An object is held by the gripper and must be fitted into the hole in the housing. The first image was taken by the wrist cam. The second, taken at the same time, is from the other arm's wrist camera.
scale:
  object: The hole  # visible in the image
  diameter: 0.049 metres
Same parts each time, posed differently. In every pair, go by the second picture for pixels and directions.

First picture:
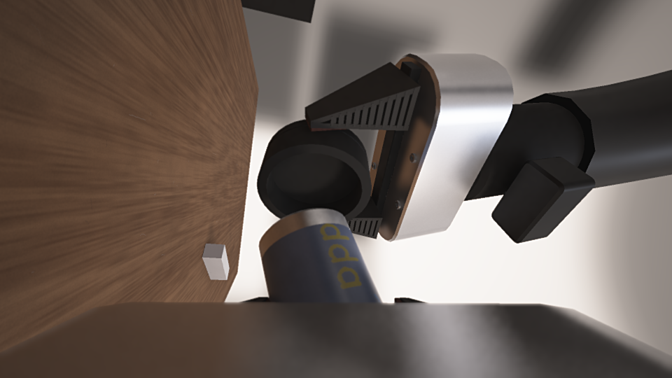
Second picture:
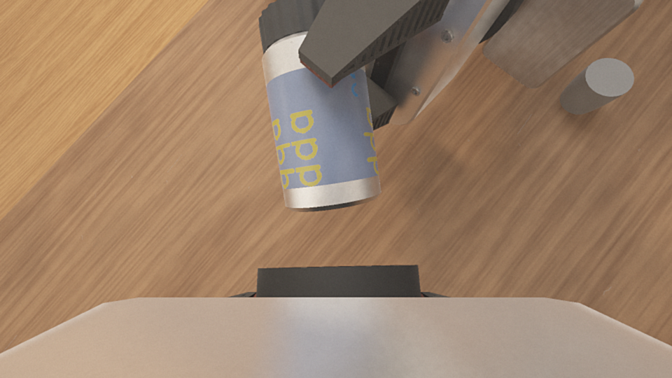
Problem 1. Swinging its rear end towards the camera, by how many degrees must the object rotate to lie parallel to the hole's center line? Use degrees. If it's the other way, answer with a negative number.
-21

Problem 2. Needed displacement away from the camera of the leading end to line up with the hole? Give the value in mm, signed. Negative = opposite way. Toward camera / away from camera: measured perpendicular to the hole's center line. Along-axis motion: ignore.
-3.8

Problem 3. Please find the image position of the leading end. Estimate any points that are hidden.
(333, 202)

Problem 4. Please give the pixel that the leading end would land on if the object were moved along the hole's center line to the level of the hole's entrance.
(335, 266)

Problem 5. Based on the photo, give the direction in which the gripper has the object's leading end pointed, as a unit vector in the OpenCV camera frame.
[0.14, 0.99, 0.09]

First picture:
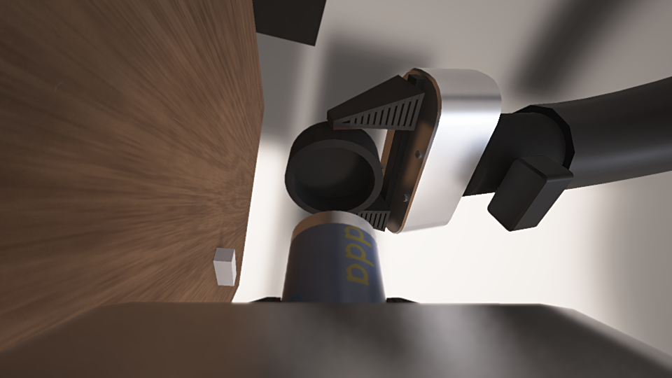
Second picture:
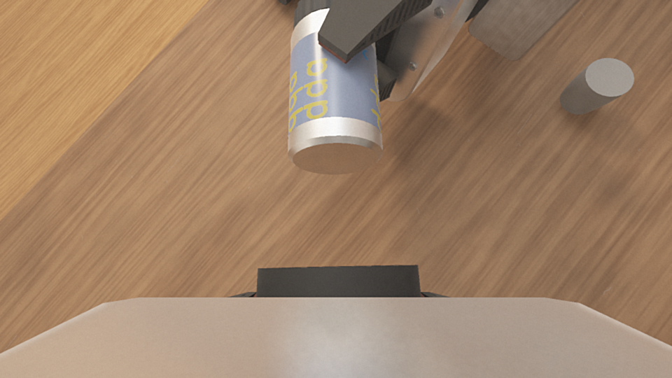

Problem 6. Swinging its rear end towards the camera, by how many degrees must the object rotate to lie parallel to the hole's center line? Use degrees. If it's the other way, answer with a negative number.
0

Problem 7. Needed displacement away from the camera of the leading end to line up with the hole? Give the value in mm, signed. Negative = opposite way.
0.0

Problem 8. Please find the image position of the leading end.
(335, 161)

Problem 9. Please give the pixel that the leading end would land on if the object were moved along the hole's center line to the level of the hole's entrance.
(337, 266)

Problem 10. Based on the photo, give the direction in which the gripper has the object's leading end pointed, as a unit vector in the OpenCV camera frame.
[0.02, 0.96, -0.27]

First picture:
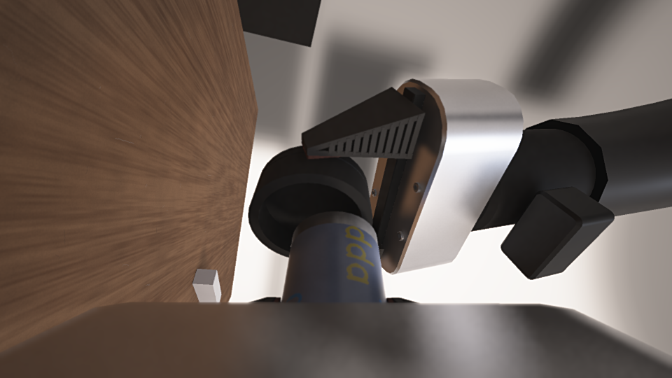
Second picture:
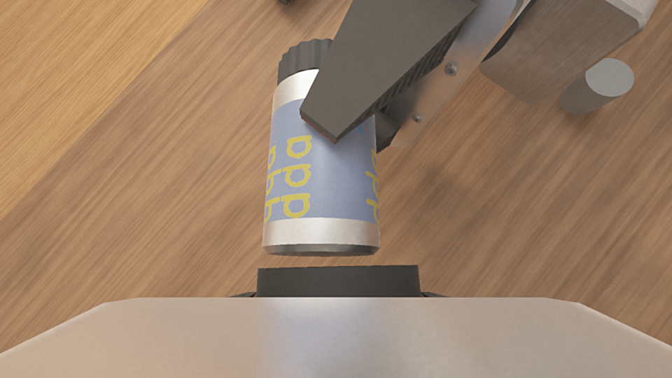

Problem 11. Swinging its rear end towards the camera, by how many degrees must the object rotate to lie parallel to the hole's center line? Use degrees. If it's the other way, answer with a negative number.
1

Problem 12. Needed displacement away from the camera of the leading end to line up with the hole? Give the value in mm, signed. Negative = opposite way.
11.8

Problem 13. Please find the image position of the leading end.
(321, 254)

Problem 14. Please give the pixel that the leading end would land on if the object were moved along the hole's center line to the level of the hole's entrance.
(321, 266)

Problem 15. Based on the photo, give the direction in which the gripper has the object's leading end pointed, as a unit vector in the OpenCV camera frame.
[0.00, 0.96, -0.28]
